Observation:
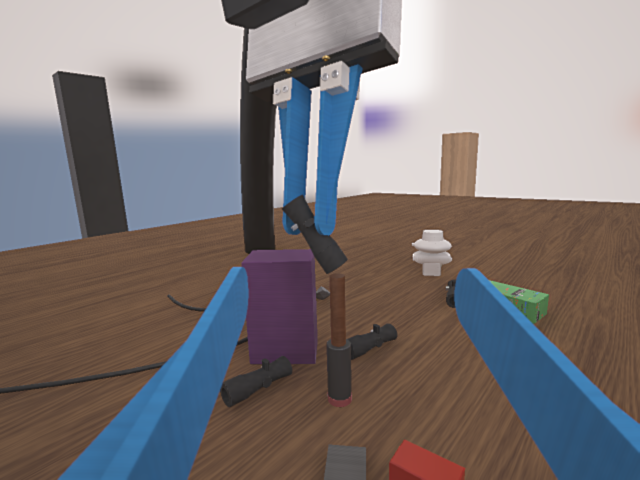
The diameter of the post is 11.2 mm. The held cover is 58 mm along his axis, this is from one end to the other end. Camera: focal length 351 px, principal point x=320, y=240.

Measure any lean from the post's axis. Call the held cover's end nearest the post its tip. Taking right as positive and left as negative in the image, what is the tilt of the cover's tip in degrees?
33°
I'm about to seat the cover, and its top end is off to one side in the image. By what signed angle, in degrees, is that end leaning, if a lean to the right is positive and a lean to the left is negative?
-33°
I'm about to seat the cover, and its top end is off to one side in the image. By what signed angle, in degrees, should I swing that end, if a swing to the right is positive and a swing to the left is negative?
33°
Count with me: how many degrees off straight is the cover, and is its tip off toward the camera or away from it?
8 degrees, toward the camera.
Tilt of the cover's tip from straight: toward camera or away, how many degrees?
Toward, 8°
